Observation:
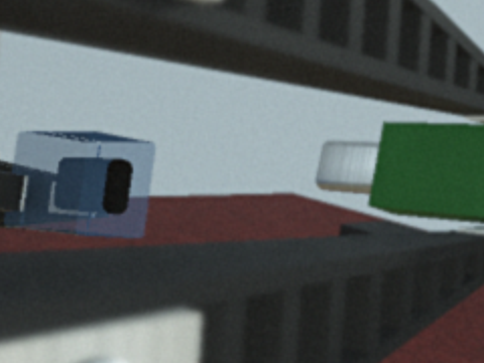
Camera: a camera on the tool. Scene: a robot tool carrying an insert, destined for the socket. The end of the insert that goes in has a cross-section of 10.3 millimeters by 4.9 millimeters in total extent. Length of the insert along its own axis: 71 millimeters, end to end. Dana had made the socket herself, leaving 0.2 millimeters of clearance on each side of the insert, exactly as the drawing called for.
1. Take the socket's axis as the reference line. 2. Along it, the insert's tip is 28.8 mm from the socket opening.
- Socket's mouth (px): (117, 186)
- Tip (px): (326, 165)
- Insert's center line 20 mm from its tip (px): (409, 170)
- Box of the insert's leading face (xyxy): [315, 141, 336, 189]
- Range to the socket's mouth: 14.7 cm
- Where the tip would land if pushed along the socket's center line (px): (225, 162)
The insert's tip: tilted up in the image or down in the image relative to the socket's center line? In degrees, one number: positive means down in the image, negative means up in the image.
-1
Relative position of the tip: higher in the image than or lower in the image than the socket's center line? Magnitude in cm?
0.59 cm higher
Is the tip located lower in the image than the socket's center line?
No
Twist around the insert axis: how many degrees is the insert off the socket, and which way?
6°, clockwise
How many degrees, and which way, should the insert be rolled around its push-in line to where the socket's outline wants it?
6° counterclockwise.
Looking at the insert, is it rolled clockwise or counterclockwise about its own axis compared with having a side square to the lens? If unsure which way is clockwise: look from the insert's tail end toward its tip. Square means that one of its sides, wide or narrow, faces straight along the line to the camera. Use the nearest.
Clockwise
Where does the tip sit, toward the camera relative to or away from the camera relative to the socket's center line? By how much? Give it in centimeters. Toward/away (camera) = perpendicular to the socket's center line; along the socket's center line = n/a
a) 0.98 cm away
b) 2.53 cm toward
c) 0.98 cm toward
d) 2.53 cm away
d
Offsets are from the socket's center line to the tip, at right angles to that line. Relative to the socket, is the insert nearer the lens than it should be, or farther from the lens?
Farther
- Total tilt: 2 degrees
